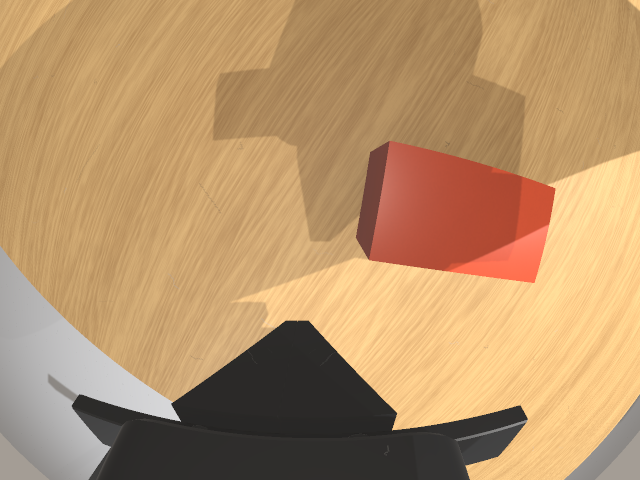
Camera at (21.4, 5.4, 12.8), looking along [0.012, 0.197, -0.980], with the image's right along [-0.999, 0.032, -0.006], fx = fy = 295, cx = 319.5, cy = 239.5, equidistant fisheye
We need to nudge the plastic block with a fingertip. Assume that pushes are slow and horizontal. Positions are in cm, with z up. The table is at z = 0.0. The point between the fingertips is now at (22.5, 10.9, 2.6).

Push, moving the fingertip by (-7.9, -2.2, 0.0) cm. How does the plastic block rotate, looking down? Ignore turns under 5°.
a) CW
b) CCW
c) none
b

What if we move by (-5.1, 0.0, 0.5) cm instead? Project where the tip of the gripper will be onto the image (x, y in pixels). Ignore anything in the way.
(429, 324)

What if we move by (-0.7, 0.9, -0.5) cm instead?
(317, 337)
